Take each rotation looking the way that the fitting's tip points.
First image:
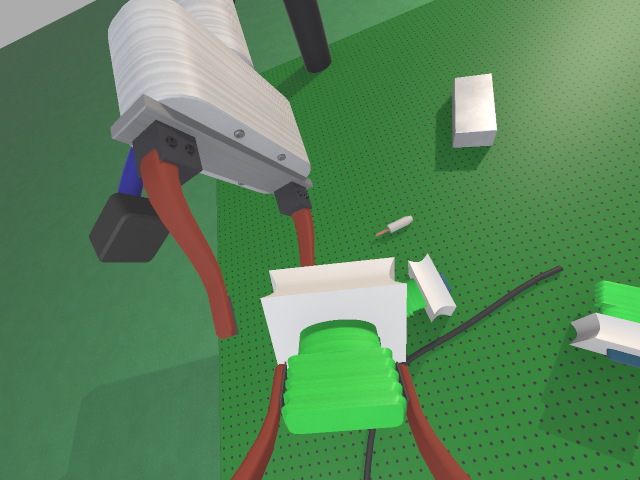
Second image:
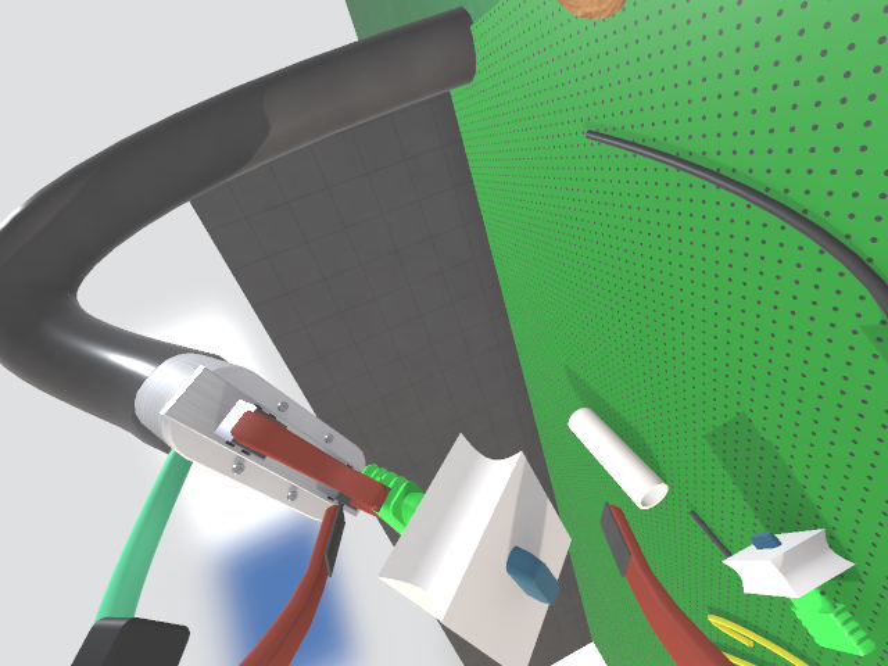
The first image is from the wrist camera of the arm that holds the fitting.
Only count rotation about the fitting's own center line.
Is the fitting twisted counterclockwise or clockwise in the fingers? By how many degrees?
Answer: counterclockwise, 7°

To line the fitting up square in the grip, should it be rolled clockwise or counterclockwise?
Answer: clockwise

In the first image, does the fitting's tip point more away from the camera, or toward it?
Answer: away
